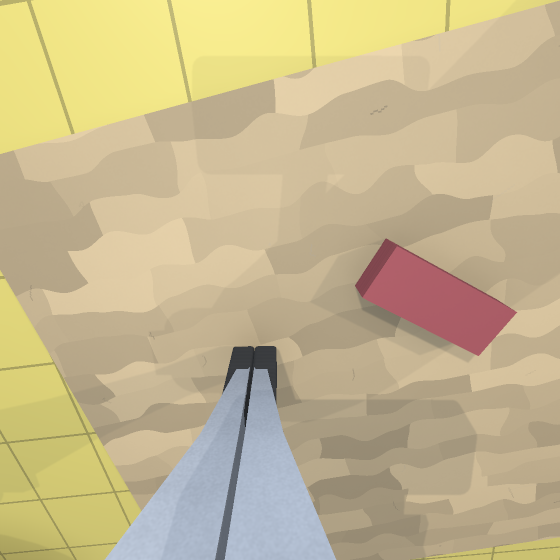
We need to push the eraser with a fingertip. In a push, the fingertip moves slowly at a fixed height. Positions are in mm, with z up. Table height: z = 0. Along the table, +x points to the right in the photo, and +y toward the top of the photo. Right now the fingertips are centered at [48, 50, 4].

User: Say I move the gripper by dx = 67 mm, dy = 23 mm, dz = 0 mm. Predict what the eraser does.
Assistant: It slides along with almost no turn.
